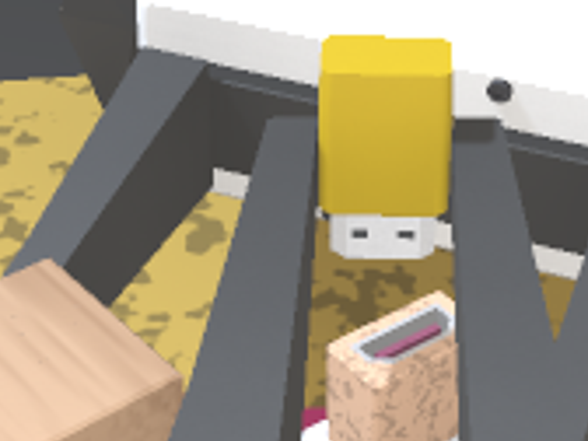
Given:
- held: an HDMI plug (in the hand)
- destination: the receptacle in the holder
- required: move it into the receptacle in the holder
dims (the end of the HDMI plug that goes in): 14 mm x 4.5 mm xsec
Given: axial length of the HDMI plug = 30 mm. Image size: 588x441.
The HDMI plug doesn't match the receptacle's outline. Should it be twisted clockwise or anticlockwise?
anticlockwise

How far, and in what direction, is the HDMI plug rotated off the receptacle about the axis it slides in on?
39 degrees clockwise

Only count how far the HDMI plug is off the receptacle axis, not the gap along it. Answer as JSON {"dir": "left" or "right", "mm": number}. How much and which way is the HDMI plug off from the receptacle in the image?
{"dir": "left", "mm": 4}

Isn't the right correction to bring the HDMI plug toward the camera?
No

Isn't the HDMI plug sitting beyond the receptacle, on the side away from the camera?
No

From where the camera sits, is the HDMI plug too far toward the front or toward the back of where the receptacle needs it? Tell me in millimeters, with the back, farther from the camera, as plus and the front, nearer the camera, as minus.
-2 mm
